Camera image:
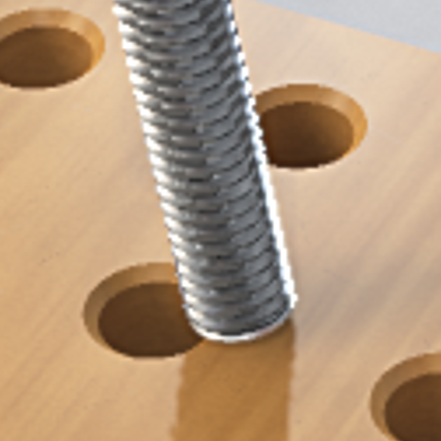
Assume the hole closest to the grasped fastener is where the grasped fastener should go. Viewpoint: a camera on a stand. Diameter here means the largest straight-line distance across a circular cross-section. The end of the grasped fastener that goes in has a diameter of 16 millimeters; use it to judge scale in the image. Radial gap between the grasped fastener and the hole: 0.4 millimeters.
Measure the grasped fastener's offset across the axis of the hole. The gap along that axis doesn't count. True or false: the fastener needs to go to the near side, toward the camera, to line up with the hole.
False
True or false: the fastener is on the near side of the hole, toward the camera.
True
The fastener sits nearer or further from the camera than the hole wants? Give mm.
Nearer, 2.8 mm.
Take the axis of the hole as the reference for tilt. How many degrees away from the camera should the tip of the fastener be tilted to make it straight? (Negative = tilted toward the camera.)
3°
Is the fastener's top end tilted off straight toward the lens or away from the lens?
Away from the lens, 3 degrees.
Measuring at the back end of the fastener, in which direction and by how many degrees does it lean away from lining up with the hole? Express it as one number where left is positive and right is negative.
+6°
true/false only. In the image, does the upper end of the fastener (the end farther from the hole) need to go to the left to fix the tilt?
false
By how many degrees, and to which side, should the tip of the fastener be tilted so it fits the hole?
6° to the left
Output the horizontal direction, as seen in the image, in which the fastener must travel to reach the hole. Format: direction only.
left
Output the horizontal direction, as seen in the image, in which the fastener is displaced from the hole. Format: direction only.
right
